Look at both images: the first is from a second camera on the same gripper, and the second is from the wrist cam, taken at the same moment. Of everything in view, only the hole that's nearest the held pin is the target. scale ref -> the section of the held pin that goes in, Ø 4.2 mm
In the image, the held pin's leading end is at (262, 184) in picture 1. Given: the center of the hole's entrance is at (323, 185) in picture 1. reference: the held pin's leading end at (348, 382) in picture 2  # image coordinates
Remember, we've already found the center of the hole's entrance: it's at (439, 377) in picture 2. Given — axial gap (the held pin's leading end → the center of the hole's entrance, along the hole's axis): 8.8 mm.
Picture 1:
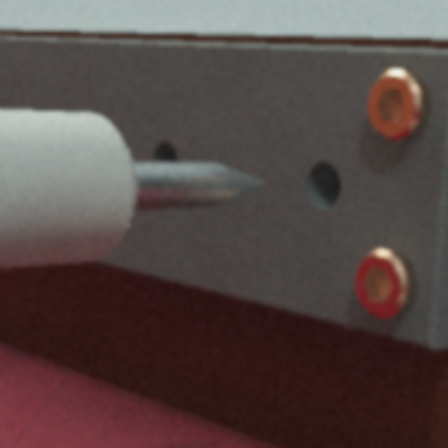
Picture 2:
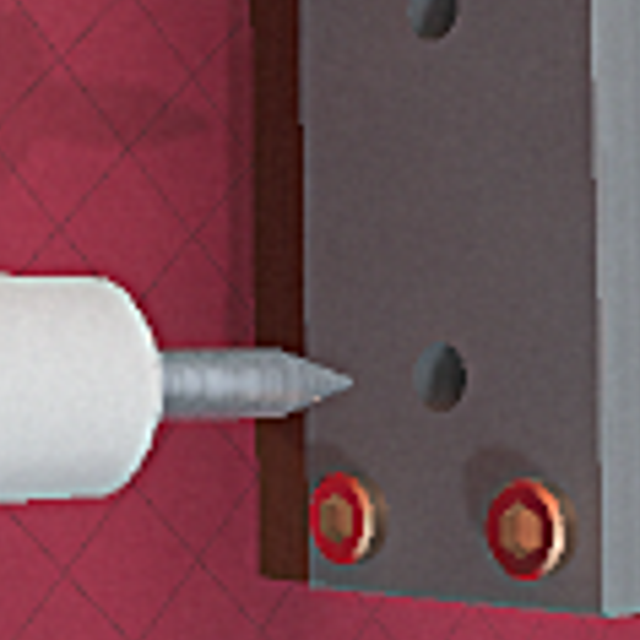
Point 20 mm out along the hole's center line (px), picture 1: (170, 188)
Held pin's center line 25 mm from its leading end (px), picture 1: (40, 188)
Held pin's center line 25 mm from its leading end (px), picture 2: (21, 388)
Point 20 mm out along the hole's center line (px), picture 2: (212, 381)
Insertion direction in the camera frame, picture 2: [0.70, -0.02, 0.71]
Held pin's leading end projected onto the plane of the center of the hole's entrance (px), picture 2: (441, 380)
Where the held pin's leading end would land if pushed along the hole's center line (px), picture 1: (324, 183)

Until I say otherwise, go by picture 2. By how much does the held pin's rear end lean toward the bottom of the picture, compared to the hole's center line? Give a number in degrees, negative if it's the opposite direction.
0
